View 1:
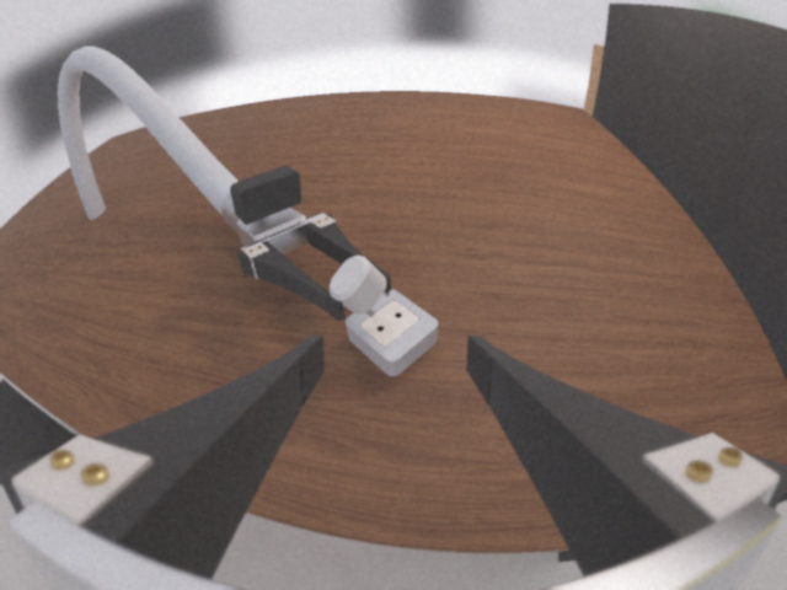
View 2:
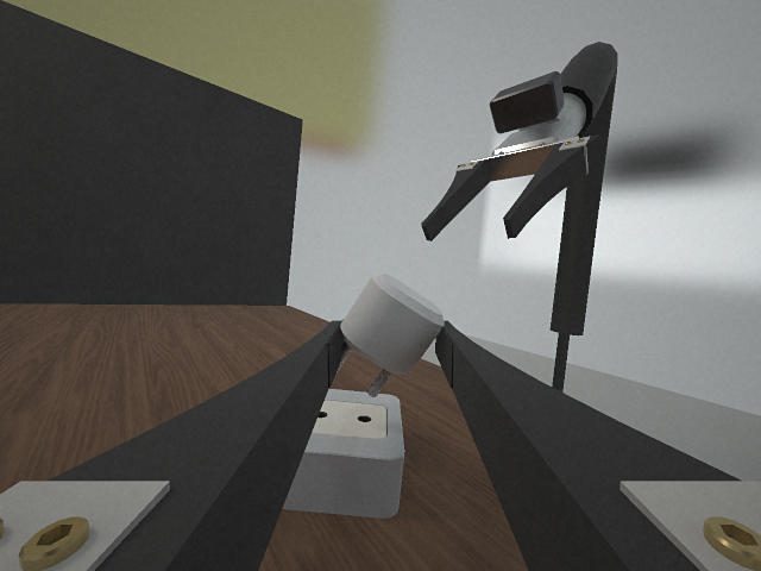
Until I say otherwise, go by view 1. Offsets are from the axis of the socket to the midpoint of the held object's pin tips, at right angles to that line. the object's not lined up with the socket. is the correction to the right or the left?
to the right
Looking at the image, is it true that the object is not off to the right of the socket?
Yes
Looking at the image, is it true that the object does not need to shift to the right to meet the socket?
No
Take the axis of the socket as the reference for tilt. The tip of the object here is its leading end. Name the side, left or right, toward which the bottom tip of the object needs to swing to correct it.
left
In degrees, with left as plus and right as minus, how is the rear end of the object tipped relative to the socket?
+26.2°
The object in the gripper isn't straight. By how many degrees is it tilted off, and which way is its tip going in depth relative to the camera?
11.6°, tip away from the camera
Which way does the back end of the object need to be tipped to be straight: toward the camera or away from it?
The back end needs to be tipped away from the camera.
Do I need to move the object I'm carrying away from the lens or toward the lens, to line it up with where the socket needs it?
I need to move it toward the lens.
